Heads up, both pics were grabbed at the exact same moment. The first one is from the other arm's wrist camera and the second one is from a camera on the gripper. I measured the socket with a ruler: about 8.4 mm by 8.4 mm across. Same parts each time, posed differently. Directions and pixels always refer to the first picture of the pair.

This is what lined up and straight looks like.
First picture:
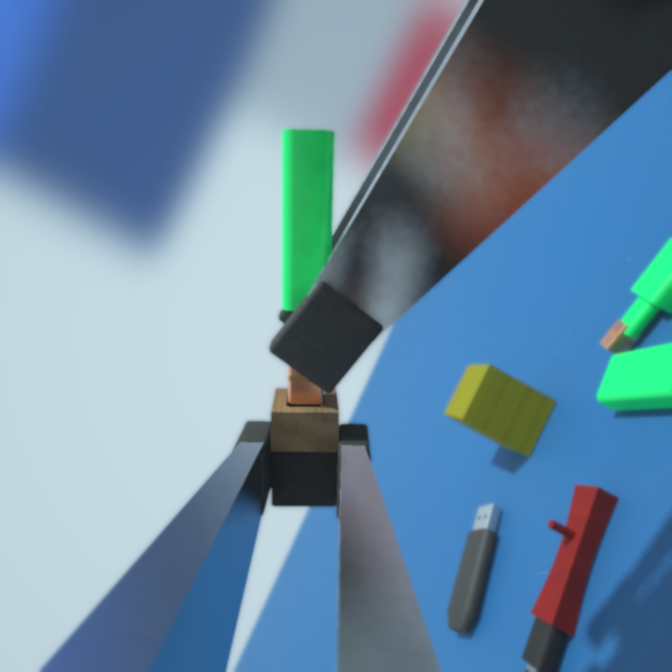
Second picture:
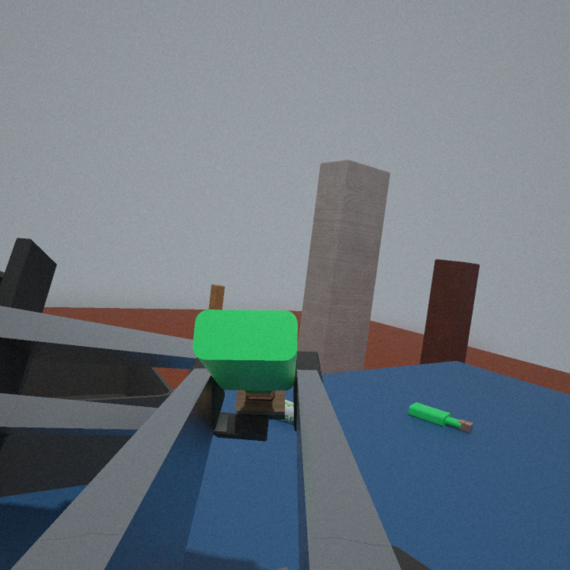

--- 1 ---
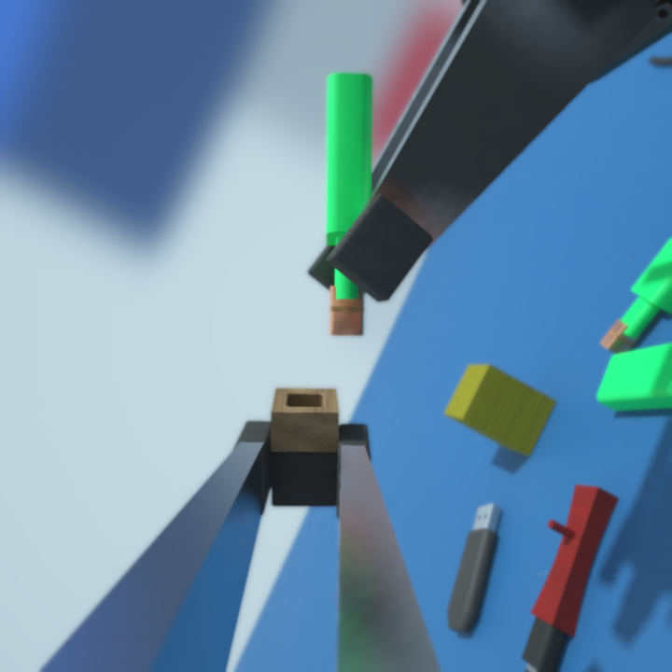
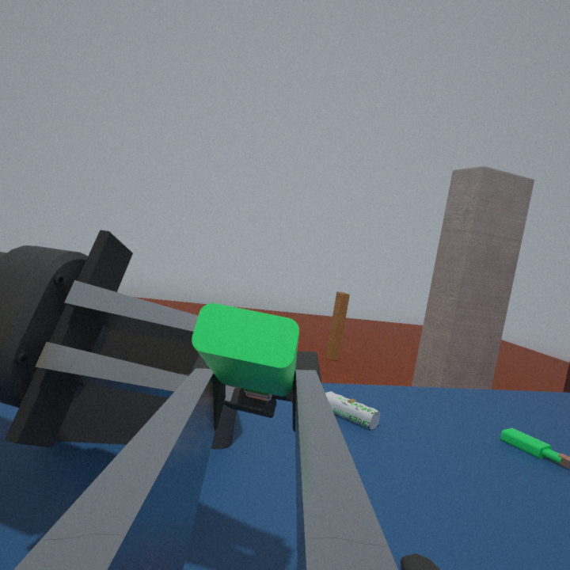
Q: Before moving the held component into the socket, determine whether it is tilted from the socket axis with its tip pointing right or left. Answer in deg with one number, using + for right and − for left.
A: 0.7
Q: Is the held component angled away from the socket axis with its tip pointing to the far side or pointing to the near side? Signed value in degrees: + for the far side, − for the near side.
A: -14.1
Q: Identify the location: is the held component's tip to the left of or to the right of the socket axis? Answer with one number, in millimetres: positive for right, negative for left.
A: 9.3
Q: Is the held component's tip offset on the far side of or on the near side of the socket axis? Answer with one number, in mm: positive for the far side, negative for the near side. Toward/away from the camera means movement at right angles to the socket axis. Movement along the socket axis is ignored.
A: 6.6
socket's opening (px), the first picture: [305, 399]
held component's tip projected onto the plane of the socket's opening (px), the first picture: [344, 390]
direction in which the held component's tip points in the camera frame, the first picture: [-0.01, 1.00, 0.01]
